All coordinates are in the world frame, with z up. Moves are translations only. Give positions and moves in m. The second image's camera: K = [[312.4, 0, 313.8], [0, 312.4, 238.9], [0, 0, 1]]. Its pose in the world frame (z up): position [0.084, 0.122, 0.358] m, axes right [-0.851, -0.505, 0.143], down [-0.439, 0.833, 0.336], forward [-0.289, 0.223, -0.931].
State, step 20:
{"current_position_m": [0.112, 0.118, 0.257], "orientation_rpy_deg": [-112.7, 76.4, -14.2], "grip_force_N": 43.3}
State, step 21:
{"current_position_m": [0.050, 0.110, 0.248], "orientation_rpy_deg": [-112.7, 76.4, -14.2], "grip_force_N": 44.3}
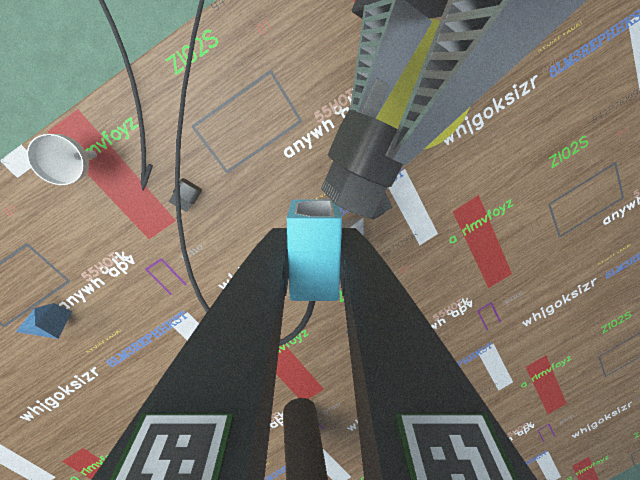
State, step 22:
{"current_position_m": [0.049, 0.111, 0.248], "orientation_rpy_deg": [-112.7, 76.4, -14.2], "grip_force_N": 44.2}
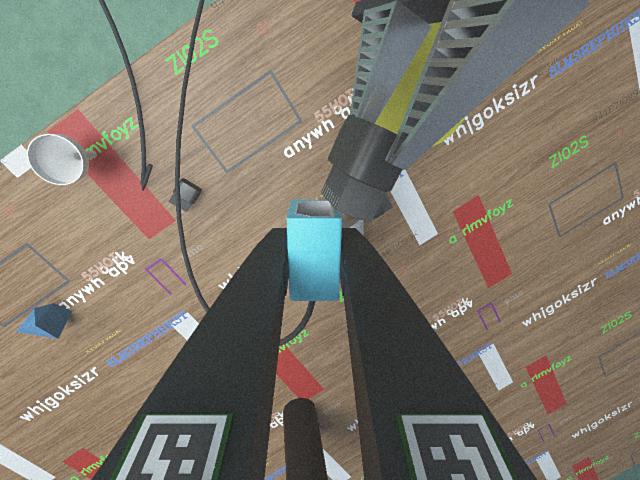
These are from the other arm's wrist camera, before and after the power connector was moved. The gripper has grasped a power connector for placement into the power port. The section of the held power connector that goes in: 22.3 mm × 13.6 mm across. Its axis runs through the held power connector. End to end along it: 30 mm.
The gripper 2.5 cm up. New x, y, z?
[0.049, 0.111, 0.273]
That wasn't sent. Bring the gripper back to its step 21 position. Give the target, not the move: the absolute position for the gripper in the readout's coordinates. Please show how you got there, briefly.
Now at [0.049, 0.111, 0.248]
Move by [0.001, -0.001, 0.000]
x: 0.049 + 0.001 = 0.050
y: 0.111 - 0.001 = 0.110
z: 0.248 + 0.000 = 0.248
So: [0.050, 0.110, 0.248]
